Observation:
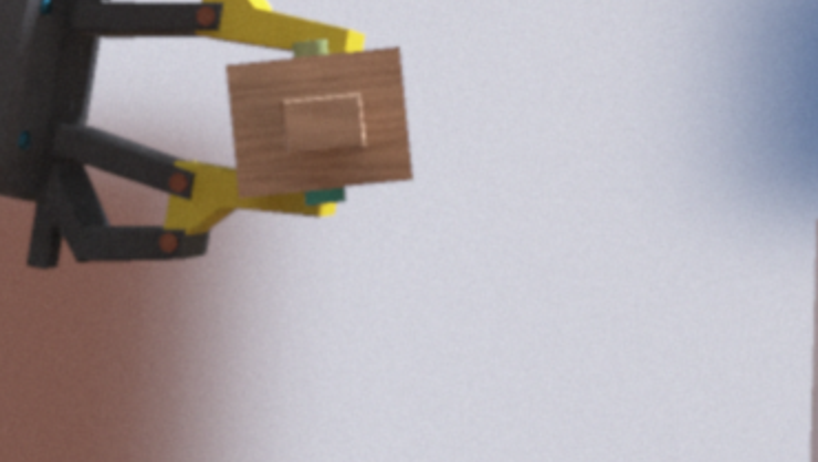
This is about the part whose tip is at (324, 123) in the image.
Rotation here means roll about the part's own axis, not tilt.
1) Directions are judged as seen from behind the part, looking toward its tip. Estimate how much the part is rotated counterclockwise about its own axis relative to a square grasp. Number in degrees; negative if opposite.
-15
